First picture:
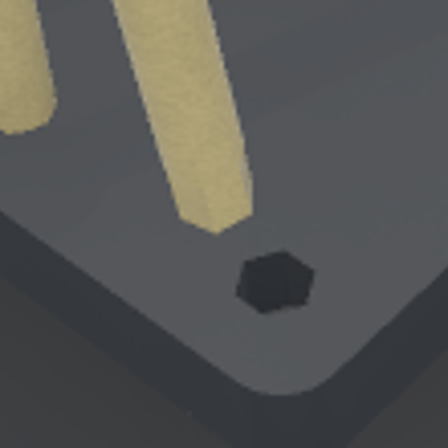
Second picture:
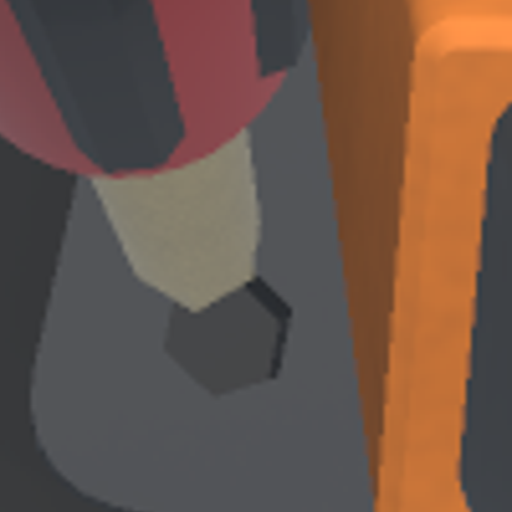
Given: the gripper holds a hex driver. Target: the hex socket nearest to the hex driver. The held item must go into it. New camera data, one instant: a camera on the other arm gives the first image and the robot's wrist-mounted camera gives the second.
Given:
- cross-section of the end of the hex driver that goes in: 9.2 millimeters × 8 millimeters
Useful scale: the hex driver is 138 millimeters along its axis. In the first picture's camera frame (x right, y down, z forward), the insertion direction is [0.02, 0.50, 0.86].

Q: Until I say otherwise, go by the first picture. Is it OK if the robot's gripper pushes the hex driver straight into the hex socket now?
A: Not yet. Swing the hex driver's tail end 4° to the right and 4° further from the camera, pivoting on its lower end. Roll it 12° clockwise, as seen from its tail end. Shift the hex driver 5.3 mm to the right. Then push it straight in.
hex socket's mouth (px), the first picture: [275, 283]
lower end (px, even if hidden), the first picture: [217, 202]
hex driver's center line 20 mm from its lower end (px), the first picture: [186, 94]
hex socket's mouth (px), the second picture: [227, 328]
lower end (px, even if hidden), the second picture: [195, 244]
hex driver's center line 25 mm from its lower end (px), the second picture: [179, 188]
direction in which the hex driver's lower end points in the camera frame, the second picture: [0.08, 0.36, 0.93]
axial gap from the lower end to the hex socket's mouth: 16.3 mm
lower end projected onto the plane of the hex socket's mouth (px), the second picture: [183, 268]
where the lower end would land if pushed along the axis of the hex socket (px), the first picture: [229, 289]
